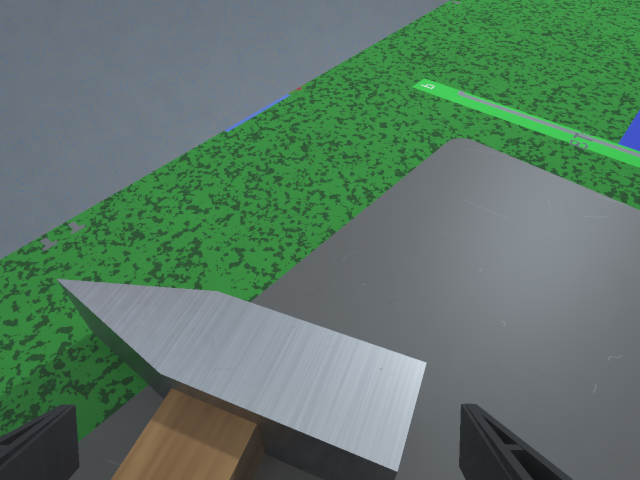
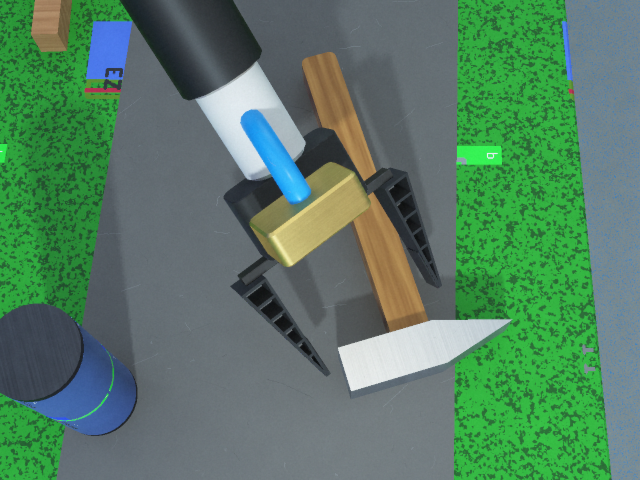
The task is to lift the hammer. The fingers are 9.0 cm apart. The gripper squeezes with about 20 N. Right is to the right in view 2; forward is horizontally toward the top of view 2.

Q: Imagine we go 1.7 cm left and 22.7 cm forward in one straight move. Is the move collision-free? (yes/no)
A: yes
